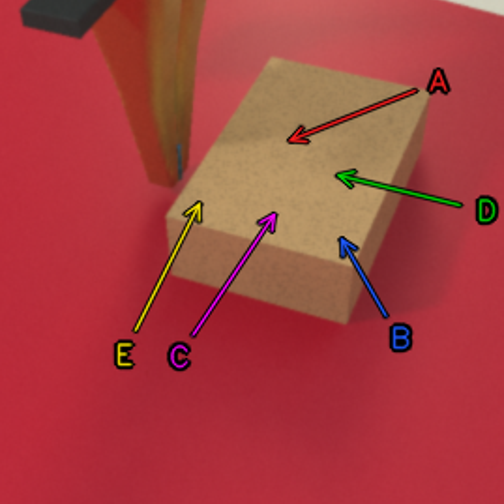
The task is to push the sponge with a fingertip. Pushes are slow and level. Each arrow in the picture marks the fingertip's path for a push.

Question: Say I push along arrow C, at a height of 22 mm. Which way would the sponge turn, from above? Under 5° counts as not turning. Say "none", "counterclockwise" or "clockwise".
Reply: none

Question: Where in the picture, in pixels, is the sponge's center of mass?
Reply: (305, 179)

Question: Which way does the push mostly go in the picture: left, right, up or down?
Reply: up

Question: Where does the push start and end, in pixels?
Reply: From (193, 335) to (274, 214)
